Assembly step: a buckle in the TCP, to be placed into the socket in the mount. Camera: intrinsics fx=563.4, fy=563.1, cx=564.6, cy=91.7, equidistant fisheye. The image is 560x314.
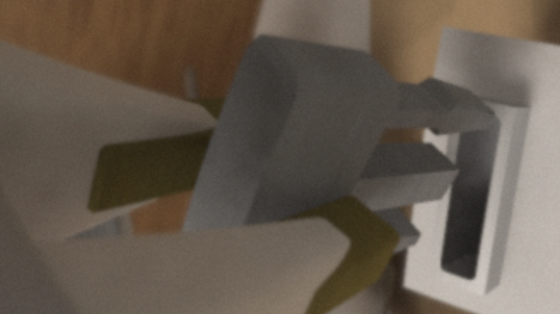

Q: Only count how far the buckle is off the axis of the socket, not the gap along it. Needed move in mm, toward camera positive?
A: -2.9 mm

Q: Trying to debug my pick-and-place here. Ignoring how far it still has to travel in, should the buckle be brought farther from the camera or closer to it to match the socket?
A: Farther

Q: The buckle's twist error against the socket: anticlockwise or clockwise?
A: The twist error is clockwise.

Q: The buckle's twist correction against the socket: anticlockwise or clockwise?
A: The twist correction is anticlockwise.

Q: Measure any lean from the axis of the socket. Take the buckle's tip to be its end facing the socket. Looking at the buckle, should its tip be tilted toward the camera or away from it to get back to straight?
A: away

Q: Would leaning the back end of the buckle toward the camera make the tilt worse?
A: No

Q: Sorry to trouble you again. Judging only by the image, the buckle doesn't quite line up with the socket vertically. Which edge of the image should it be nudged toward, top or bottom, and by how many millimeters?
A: Bottom, 5.6 mm

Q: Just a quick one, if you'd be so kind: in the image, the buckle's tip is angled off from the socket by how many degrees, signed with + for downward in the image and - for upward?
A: +5°

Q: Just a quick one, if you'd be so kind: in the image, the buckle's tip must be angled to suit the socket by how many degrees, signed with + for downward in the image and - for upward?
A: -5°

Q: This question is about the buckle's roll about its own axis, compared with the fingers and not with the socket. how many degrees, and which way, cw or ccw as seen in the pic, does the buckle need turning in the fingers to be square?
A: 2° ccw

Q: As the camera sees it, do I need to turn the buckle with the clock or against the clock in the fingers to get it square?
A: against
